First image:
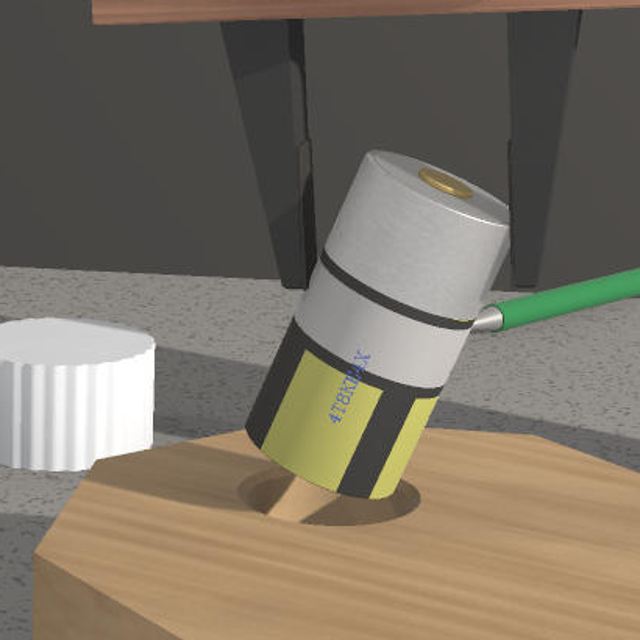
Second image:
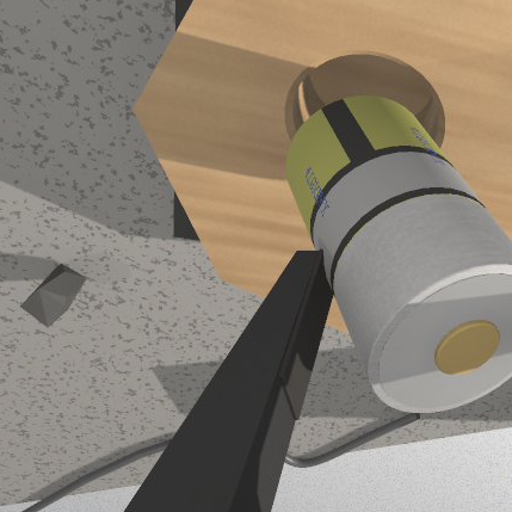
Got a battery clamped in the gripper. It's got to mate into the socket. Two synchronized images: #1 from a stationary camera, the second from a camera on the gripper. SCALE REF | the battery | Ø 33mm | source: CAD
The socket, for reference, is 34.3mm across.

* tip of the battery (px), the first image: (319, 456)
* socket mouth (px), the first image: (329, 493)
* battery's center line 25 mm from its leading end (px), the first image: (369, 348)
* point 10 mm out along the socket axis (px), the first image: (331, 446)
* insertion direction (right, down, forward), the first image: [-0.04, 0.98, 0.20]
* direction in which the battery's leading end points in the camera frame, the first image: [-0.40, 0.89, 0.24]
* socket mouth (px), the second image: (366, 124)
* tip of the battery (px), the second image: (358, 160)
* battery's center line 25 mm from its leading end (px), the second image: (394, 221)
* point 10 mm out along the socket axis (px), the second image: (363, 147)
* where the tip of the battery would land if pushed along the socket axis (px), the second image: (361, 139)
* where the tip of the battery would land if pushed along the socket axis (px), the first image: (317, 499)
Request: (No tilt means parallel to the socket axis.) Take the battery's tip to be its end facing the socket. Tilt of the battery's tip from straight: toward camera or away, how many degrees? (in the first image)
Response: Away, 3.0°
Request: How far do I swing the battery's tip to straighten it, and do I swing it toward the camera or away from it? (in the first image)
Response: 3.0°, toward the camera
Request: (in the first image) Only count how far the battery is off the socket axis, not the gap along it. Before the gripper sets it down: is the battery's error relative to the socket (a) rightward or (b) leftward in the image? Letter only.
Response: b
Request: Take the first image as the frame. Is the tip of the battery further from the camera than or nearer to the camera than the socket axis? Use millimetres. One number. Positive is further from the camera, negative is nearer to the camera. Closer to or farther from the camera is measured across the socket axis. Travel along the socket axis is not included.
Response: -4
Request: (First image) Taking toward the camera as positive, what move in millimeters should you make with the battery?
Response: -4 mm
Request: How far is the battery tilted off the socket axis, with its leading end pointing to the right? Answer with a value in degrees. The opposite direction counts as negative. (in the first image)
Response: -21.1
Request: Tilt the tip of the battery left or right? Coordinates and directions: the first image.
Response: Right
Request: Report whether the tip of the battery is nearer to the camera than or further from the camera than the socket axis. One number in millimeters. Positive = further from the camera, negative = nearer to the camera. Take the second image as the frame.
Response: +4
